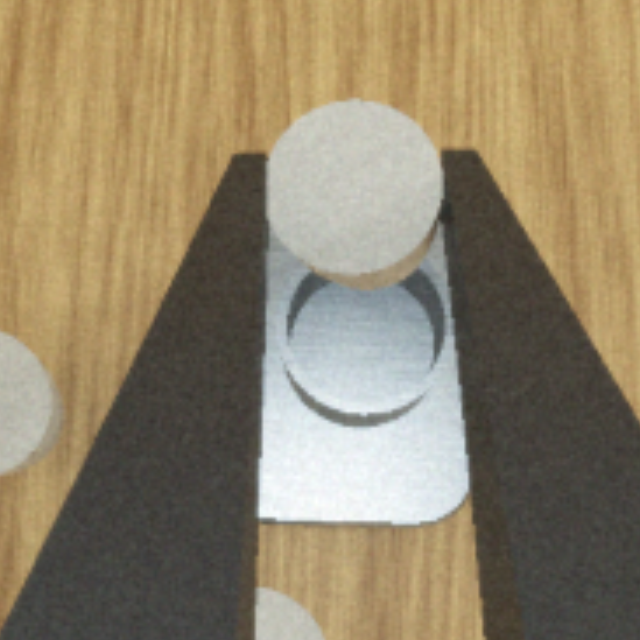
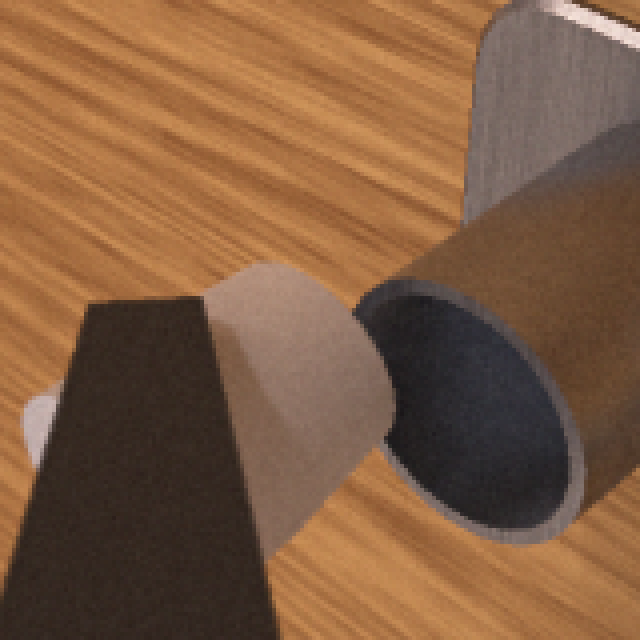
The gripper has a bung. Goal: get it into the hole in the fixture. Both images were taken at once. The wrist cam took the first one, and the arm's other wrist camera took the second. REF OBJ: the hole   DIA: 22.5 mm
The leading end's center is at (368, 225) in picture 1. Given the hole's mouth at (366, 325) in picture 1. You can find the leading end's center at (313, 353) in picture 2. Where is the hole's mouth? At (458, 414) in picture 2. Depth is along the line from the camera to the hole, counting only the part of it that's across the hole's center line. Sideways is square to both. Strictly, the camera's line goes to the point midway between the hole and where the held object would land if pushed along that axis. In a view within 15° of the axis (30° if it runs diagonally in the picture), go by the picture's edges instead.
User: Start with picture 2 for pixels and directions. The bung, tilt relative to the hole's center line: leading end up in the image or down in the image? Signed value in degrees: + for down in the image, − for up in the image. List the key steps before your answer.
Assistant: Leading end at (313, 353)
10 mm back along its center line: (232, 418)
If it were straight, that would be at (231, 409)
The difference has a component of 7.0 px down in the image
At about 11.89 px/mm, that's 7.0 / 11.89 = 0.6 mm
Its back end leans asin(0.6 / 10) = 3° that way, so its leading end points up in the image
Answer: -3
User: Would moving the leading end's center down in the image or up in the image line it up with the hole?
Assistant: down
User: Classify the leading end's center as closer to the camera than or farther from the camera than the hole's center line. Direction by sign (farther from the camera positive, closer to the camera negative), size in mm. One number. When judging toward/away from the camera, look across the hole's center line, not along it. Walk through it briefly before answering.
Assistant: Leading end at (313, 353), hole at (458, 414)
Gap along the axis ≈ 2.5 mm
Pushed straight in, it lands at (333, 339)
Its miss has a component of 55.9 px farther from the camera
Scale that way ≈ 6.84 px/mm
Offset = 55.9 / 6.84 = 8.2 mm
Answer: +8.2
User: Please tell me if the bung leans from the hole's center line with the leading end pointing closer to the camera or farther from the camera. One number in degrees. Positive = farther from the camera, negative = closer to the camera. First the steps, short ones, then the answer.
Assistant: If it were straight, the bung would be seen about 56° from end-on
It's seen about 62° from end-on
Its back end leans 62 - 56 = 6° farther from the camera, so its leading end points closer to the camera
Answer: -6
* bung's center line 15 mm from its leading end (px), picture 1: (358, 201)
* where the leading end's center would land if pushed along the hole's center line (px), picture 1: (367, 228)
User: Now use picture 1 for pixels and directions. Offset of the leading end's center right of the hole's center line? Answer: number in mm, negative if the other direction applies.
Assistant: +0.5
